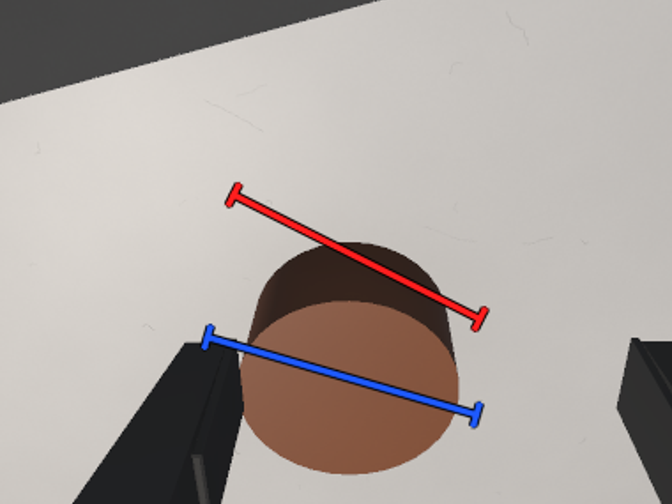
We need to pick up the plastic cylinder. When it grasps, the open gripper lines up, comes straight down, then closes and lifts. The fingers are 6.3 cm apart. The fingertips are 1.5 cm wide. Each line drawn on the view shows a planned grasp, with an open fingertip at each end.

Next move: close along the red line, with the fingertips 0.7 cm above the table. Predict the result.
It slips out as the fingers close.
